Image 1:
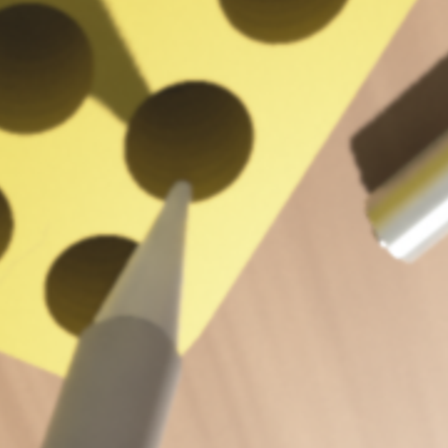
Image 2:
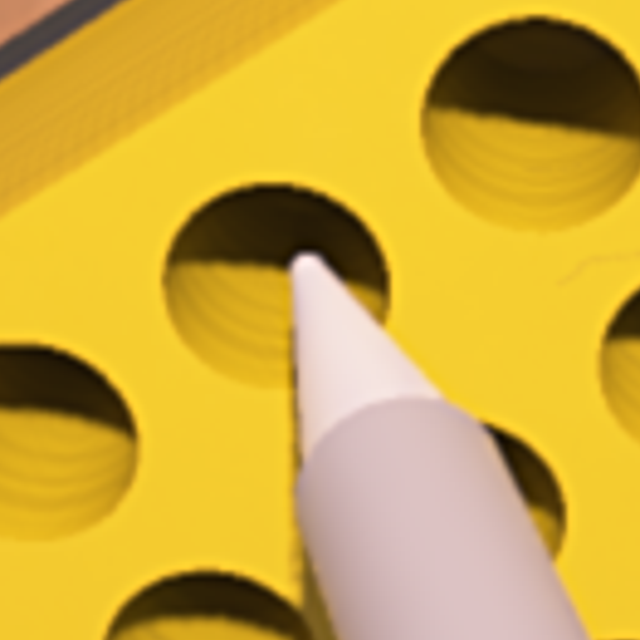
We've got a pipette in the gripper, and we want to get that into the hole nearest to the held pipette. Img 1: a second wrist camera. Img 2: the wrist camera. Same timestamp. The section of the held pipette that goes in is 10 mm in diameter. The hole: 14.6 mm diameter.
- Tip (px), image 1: [182, 189]
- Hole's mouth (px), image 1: [188, 143]
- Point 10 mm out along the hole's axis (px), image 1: [193, 188]
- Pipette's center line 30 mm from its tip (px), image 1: [125, 369]
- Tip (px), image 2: [307, 270]
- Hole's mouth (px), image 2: [277, 287]
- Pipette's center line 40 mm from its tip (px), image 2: [444, 598]
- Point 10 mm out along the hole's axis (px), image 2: [258, 358]
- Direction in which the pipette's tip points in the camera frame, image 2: [-0.30, -0.35, 0.89]
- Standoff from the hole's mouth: 3 mm
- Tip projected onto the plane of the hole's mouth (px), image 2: [312, 247]
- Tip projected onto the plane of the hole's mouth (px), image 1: [180, 174]
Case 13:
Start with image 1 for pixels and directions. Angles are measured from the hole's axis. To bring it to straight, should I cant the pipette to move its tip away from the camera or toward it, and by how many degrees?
Tip away from the camera, 5.5°
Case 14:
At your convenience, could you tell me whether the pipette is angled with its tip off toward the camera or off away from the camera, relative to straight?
Toward
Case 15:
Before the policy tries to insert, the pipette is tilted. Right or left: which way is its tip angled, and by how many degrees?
Right, 14.6 degrees
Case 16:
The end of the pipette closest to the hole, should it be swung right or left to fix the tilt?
It should be swung left.
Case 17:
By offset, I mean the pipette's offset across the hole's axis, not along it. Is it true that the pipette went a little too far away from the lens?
Yes
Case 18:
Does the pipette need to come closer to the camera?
Yes.
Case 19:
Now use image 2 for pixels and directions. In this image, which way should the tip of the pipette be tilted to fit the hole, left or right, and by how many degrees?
Right, 15.1 degrees
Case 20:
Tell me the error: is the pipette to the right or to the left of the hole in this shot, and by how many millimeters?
To the right, 2 millimeters
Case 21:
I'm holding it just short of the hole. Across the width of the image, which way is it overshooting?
To the right.
